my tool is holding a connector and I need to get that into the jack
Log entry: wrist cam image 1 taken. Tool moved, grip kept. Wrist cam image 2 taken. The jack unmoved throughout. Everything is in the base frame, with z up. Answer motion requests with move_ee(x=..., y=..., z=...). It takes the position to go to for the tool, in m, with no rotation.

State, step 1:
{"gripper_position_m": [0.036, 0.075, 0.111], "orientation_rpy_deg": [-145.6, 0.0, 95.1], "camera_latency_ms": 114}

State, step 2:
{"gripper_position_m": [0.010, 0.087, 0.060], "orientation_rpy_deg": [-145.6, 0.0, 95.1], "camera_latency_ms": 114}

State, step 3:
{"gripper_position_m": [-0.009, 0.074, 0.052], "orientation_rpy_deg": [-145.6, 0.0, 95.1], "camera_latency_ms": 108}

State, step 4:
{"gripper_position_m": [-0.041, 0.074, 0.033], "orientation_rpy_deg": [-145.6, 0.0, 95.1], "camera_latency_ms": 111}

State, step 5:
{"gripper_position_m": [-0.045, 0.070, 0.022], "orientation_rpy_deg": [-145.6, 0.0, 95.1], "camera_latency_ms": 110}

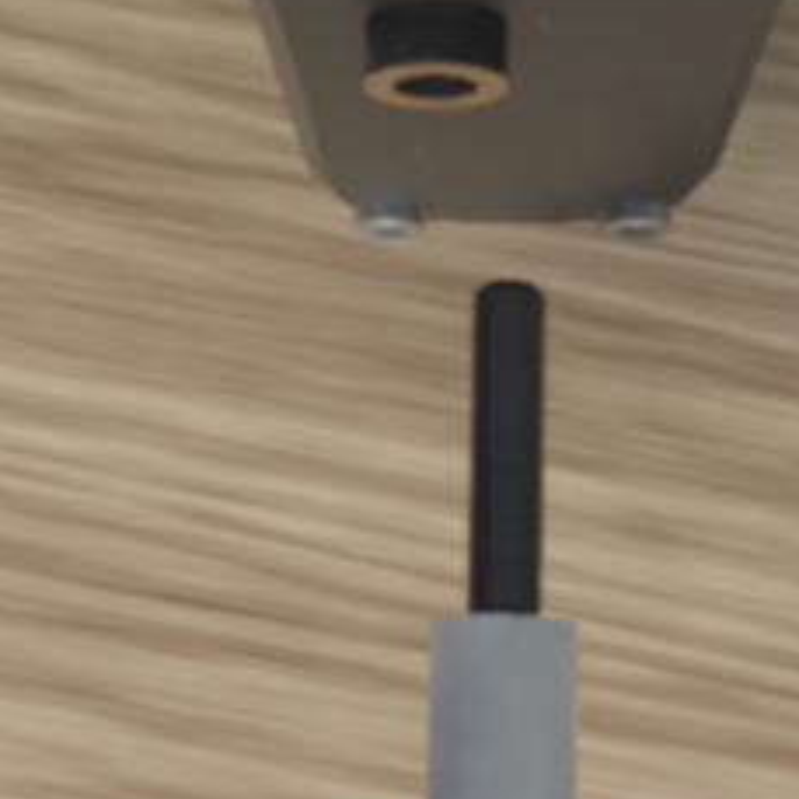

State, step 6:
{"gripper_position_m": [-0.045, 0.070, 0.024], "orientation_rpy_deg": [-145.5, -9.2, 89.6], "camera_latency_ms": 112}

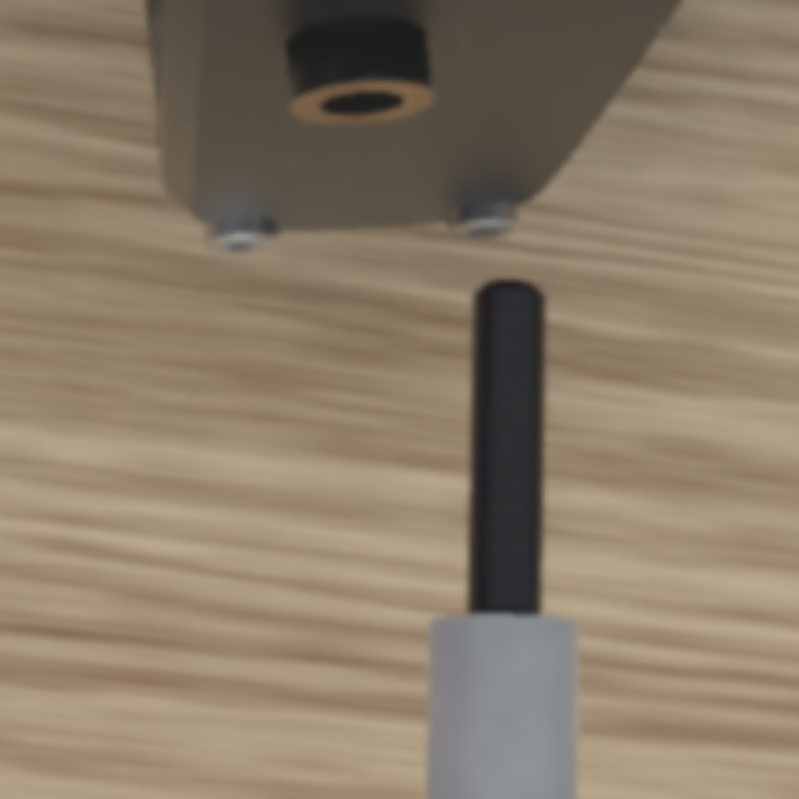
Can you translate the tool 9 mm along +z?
move_ee(x=-0.045, y=0.070, z=0.033)
